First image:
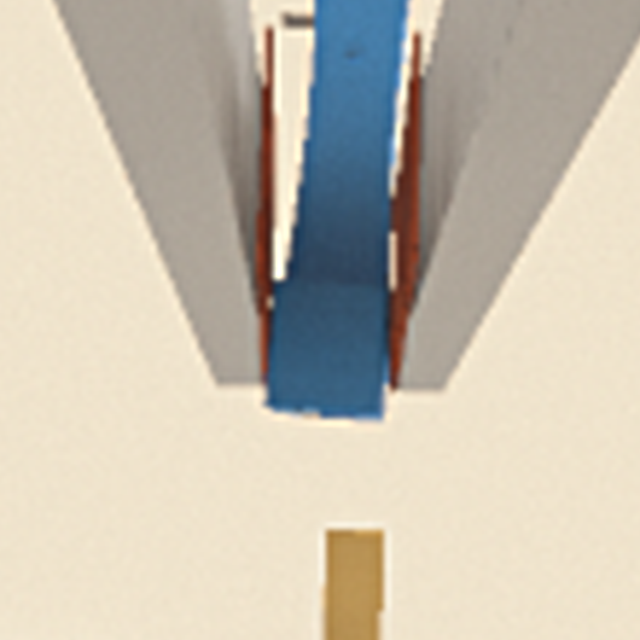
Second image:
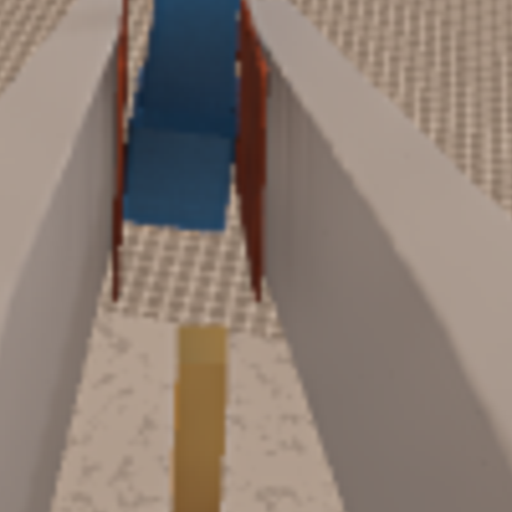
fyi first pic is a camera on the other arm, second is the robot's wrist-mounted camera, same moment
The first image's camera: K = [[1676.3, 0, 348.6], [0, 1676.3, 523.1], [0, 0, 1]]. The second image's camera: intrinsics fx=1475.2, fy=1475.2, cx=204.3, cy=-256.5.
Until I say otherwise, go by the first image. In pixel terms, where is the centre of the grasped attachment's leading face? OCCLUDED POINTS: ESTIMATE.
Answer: x=325, y=415

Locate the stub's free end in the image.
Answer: x=355, y=530

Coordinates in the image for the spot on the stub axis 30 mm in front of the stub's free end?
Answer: x=365, y=223

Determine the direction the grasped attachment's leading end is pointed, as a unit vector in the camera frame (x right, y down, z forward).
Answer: [-0.09, 1.00, 0.01]

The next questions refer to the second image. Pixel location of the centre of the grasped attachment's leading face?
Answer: x=176, y=196

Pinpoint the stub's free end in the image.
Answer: x=202, y=343

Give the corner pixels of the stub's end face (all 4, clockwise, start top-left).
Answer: x=177, y=325, x=226, y=326, x=228, y=362, x=177, y=362

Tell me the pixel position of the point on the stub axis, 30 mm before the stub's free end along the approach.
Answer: x=213, y=117

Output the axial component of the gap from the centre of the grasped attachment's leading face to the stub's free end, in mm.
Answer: 11.7

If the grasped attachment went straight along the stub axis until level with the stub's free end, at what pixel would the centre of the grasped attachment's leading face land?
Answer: x=173, y=277

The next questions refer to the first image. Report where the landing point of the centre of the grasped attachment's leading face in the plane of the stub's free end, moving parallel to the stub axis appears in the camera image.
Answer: x=321, y=526

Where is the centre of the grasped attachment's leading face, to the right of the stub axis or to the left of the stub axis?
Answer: Left

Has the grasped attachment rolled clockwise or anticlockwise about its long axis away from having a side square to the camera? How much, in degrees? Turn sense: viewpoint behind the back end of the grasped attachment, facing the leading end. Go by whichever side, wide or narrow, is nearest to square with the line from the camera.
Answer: 5 degrees clockwise

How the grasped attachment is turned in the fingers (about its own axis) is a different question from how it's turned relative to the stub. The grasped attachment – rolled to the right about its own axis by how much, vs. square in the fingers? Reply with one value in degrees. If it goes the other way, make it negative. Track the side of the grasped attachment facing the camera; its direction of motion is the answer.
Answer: -5

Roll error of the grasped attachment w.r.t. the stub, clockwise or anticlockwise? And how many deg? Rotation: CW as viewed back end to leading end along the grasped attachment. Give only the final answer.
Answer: 5 degrees clockwise

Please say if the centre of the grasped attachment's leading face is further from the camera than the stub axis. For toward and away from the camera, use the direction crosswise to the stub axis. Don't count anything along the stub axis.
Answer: Yes

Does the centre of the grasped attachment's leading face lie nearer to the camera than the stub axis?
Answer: No

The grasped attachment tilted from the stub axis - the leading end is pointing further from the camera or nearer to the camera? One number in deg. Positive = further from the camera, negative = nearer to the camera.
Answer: 0

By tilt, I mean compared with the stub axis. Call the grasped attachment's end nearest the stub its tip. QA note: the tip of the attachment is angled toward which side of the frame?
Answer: Left
